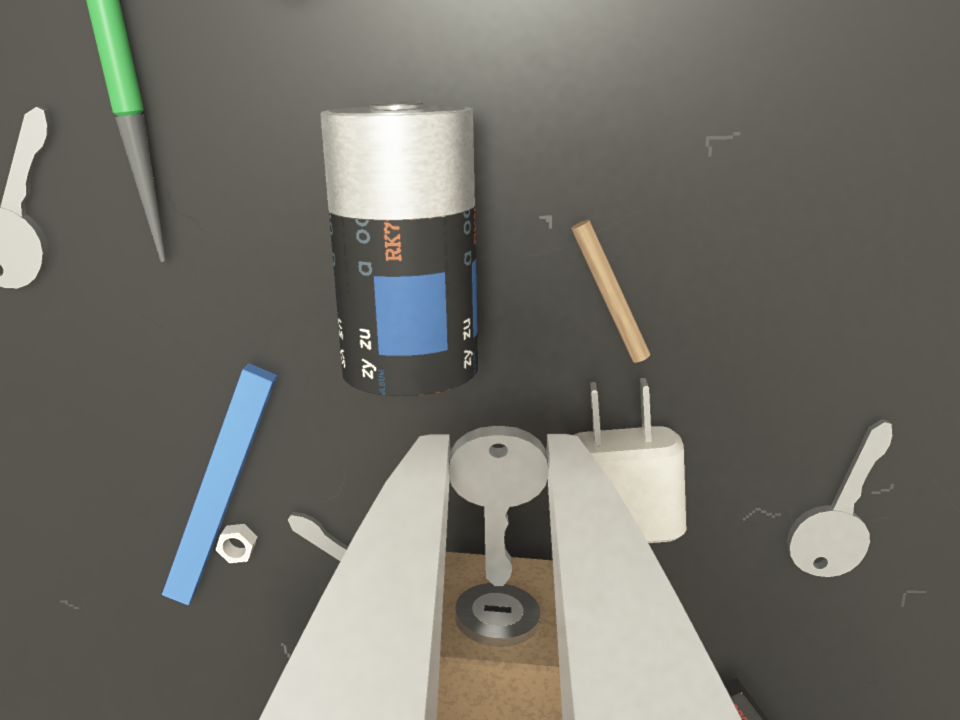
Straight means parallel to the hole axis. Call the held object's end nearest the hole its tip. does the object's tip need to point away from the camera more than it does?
no
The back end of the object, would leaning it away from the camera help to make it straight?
Yes
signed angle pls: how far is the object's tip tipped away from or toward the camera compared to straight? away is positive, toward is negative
+16°
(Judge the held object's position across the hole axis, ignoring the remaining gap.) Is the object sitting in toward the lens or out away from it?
out
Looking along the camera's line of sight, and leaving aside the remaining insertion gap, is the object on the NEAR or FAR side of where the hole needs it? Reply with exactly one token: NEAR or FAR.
FAR
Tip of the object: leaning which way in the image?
Right
